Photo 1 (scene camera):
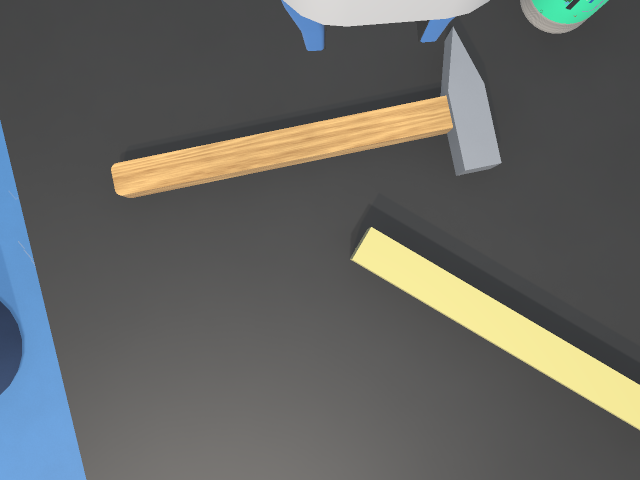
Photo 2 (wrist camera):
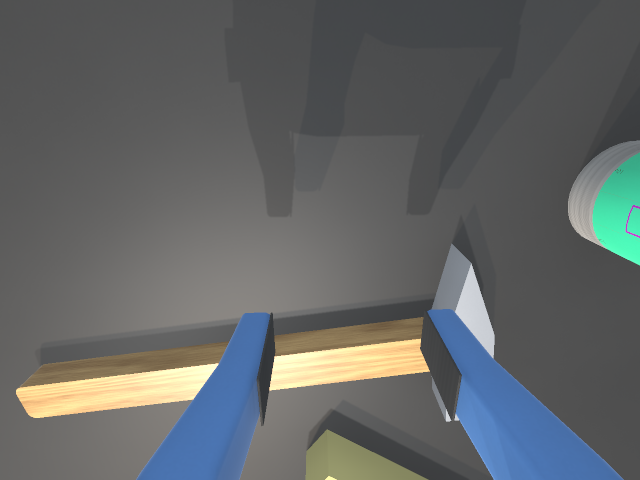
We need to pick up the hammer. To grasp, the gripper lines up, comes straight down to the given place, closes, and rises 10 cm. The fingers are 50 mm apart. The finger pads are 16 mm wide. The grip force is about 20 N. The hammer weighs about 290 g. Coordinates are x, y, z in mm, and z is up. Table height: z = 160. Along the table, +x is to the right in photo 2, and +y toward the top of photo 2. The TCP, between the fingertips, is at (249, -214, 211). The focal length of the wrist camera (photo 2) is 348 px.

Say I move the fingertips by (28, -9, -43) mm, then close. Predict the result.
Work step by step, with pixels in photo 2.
Open fingertips: (345, 292) and (453, 290)
Their height above the table: 7 mm
Way in: a finger hits the hammer at (463, 321).
Answer: A finger hits the hammer on the way in.

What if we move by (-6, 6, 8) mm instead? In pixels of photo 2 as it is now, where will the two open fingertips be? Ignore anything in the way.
(250, 333) and (412, 330)

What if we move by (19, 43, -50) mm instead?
(325, 176) and (441, 175)

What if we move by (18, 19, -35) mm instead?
(323, 240) and (444, 238)

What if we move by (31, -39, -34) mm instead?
(351, 358) and (457, 356)

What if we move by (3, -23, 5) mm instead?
(284, 396) and (428, 393)

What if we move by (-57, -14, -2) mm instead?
(115, 363) and (257, 361)

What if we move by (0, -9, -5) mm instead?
(276, 346) and (415, 343)
